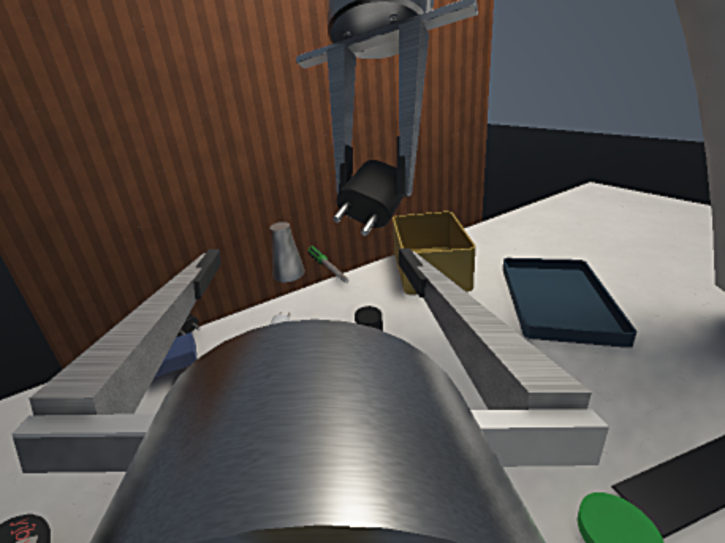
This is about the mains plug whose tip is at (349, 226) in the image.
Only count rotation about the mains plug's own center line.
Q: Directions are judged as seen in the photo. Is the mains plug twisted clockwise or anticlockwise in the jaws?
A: clockwise
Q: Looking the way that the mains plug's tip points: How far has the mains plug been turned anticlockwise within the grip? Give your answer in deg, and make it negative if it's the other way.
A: 30
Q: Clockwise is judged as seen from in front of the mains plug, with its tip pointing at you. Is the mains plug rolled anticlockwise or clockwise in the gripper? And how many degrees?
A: clockwise, 30°
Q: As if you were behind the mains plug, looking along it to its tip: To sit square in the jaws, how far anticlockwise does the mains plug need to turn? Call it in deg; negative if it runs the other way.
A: -30
